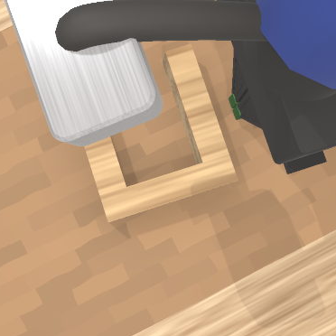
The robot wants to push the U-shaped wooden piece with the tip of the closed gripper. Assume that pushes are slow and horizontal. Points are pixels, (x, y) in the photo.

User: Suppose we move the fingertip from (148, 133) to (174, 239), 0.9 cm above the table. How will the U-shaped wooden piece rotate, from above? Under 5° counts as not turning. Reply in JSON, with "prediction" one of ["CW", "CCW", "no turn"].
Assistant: {"prediction": "no turn"}
